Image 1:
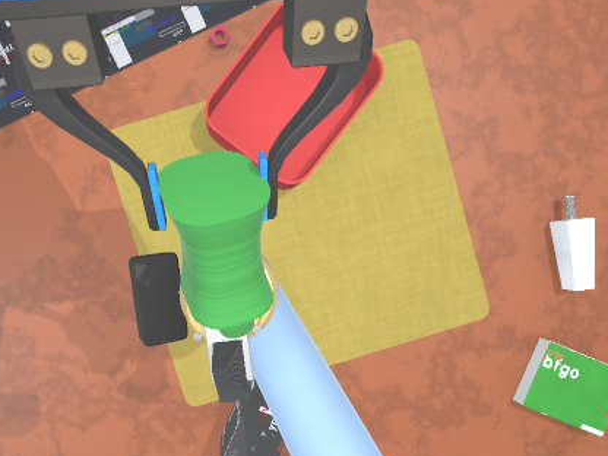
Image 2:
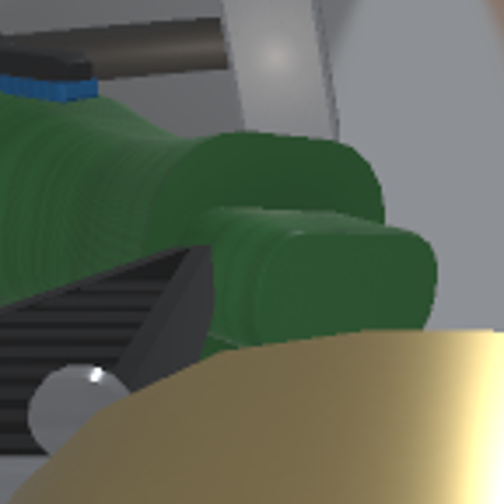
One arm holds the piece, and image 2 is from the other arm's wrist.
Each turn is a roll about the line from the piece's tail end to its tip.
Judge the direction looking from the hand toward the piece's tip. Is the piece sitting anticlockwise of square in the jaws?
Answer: yes

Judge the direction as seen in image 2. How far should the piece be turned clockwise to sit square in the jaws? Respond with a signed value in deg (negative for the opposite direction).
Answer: -14
